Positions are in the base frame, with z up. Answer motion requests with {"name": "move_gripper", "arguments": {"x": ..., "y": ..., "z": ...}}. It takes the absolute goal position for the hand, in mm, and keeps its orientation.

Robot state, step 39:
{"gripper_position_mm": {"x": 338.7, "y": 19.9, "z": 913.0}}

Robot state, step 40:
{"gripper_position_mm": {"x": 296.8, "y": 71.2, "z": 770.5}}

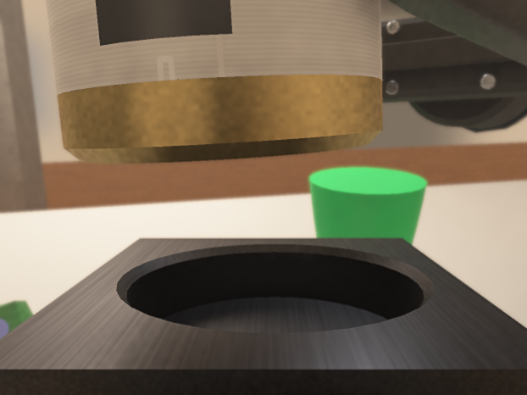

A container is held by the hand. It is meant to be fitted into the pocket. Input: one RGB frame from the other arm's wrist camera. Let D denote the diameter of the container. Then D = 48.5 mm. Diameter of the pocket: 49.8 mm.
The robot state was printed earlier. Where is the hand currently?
{"x": 296.8, "y": 71.2, "z": 770.5}

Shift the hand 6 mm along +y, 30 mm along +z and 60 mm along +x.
{"name": "move_gripper", "arguments": {"x": 356.8, "y": 77.2, "z": 800.5}}
